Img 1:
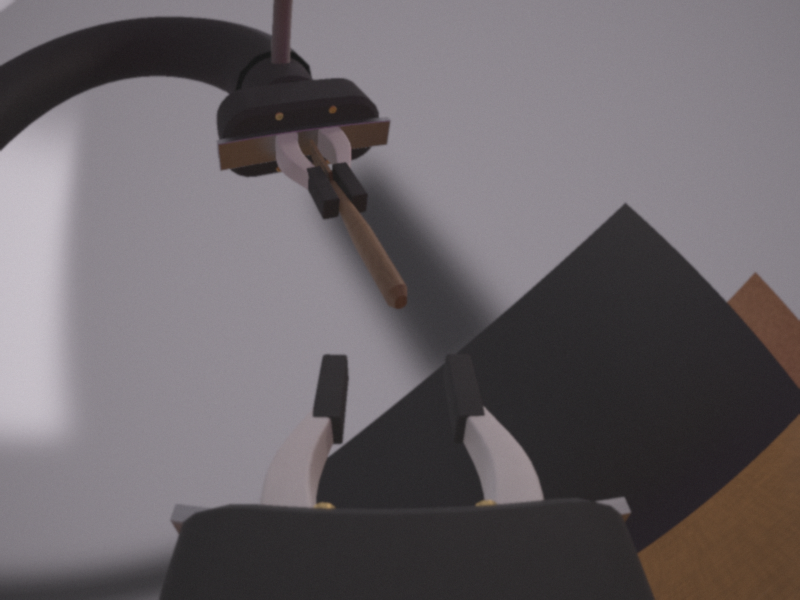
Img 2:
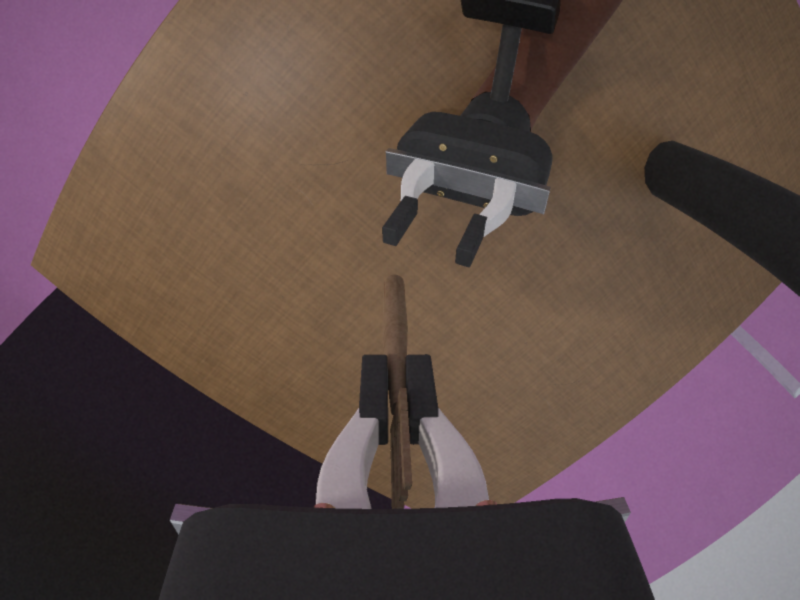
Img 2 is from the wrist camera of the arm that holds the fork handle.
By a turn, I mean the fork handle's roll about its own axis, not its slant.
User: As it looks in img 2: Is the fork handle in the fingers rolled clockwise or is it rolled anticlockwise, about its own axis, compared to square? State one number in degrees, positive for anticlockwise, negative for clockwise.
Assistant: -9
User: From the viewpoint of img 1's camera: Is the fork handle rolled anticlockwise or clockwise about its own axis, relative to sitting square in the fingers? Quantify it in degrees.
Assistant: Anticlockwise, 9°
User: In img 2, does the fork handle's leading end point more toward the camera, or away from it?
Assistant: Away
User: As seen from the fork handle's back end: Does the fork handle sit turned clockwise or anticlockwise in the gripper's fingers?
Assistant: Clockwise
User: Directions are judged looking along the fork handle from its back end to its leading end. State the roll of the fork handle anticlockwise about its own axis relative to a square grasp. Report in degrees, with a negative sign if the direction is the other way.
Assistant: -9
